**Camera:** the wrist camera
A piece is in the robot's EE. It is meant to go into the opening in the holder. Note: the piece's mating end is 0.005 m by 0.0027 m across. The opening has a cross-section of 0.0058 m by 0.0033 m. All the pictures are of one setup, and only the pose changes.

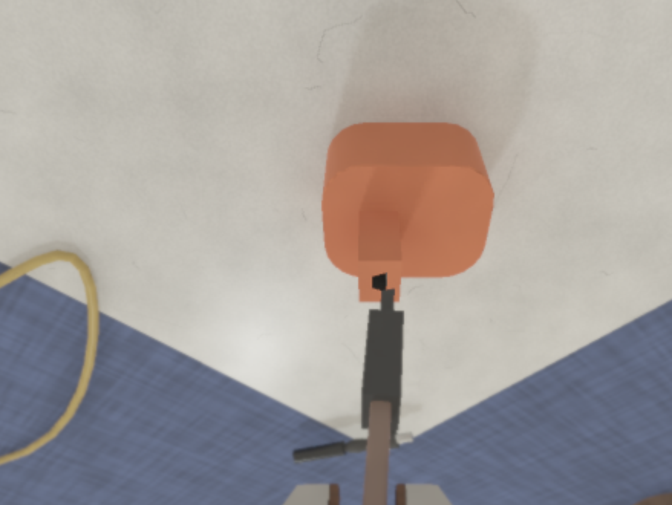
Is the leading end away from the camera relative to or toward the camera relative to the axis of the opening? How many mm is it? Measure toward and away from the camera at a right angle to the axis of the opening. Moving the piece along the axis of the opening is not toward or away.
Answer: 3.2 mm toward

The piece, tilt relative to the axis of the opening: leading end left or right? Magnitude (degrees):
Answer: 4° right

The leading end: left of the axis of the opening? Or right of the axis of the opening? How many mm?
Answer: 1.6 mm right

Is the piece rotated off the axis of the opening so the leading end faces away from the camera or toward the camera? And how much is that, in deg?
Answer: 2° toward

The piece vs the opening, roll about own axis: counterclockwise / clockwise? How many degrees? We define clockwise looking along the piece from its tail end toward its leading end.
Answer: 0°

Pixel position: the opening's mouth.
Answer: (379, 282)

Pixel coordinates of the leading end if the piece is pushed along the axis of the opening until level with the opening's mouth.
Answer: (386, 270)

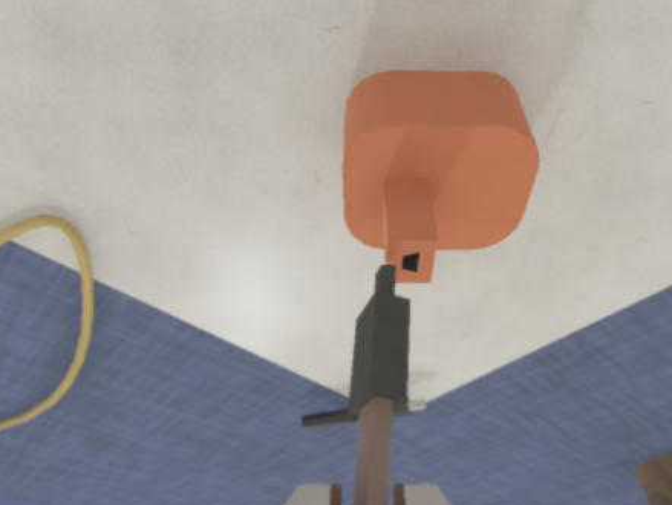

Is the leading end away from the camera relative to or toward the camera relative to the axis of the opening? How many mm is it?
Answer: 1.0 mm toward

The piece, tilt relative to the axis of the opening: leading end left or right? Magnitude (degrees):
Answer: 5° right

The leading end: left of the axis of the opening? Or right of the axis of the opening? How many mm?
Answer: 5.0 mm left

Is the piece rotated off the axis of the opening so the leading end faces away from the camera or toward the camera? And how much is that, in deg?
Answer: 6° toward

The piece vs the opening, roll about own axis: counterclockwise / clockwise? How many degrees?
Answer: 20° clockwise

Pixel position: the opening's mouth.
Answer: (410, 262)

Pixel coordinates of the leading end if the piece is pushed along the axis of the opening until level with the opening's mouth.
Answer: (384, 261)

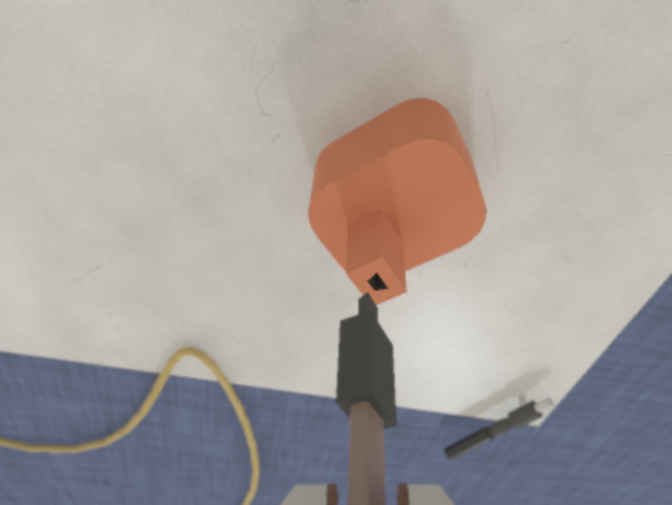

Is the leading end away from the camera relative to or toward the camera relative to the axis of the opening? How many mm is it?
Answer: 4.3 mm toward

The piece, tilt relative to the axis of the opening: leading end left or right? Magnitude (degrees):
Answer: 0°

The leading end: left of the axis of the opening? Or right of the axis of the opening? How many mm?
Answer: 2.1 mm left

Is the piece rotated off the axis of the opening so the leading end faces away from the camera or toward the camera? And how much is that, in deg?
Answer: 0°

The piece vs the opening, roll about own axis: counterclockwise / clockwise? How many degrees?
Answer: 5° clockwise

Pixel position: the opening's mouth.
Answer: (376, 283)

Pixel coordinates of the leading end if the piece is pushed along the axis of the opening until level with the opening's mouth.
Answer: (367, 268)

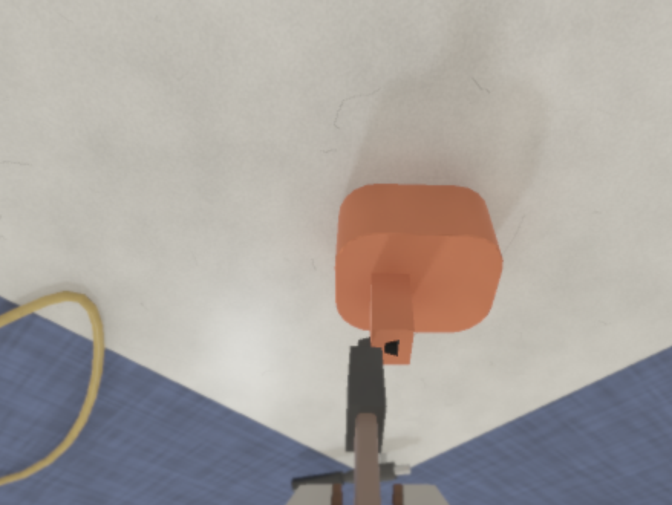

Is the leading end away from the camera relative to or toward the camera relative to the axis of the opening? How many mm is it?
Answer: 2.4 mm toward

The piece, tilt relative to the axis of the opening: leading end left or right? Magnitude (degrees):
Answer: 1° left

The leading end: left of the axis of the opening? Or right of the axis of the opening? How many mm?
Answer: 6.2 mm left

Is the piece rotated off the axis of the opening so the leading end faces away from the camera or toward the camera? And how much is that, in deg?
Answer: 16° away

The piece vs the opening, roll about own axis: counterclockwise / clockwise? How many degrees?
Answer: 3° clockwise

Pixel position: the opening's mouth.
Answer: (391, 348)

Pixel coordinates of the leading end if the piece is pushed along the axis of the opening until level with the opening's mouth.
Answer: (363, 341)
